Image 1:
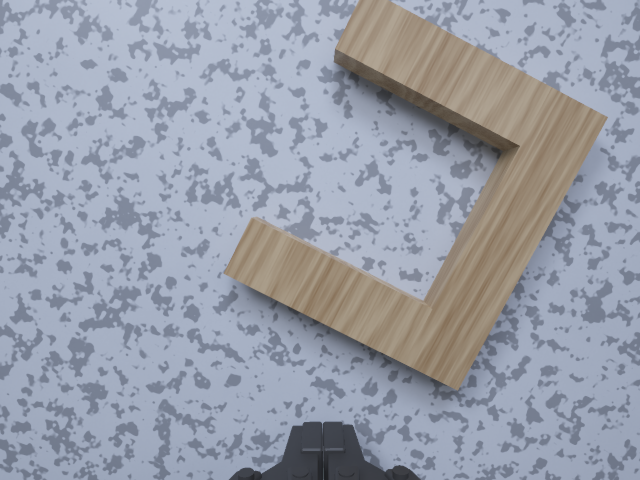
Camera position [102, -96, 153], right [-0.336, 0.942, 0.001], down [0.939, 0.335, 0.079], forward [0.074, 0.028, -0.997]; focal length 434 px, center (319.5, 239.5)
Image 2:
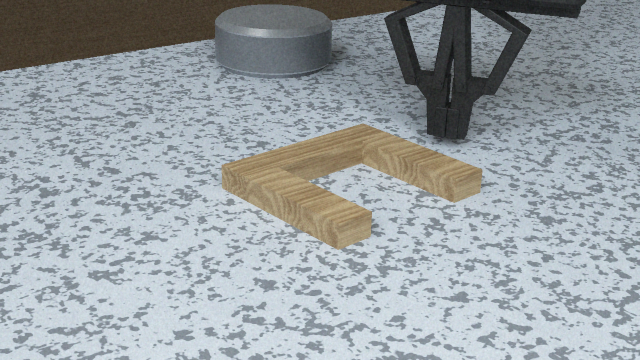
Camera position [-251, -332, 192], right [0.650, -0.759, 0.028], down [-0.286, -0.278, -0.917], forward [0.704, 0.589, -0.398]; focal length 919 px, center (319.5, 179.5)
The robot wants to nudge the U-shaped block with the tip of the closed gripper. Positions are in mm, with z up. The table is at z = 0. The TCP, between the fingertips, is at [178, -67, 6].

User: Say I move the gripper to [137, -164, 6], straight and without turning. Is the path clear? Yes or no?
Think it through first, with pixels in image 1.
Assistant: Path of the gripper's tip: [322, 438] to [94, 236]
Height above the table: 6 mm to 6 mm
Nothing is in the way.
Answer: Yes

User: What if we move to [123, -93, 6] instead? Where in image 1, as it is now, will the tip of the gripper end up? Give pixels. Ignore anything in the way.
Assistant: [305, 268]
